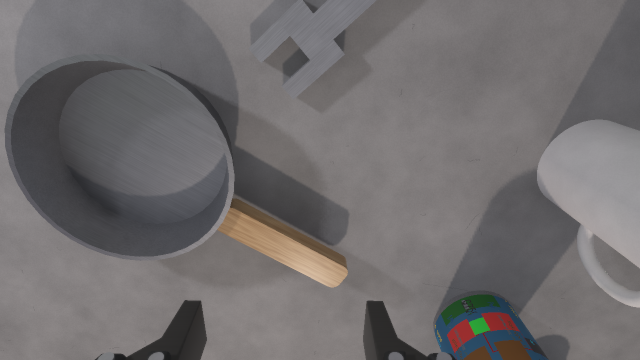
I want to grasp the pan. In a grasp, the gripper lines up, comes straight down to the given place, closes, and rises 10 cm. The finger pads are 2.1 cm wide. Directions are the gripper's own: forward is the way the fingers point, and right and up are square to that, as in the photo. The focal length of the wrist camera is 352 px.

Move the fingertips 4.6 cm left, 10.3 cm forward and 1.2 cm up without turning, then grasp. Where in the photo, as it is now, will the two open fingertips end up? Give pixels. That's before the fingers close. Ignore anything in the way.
(174, 182) and (273, 183)

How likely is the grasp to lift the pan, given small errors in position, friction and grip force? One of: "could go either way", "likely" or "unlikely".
unlikely
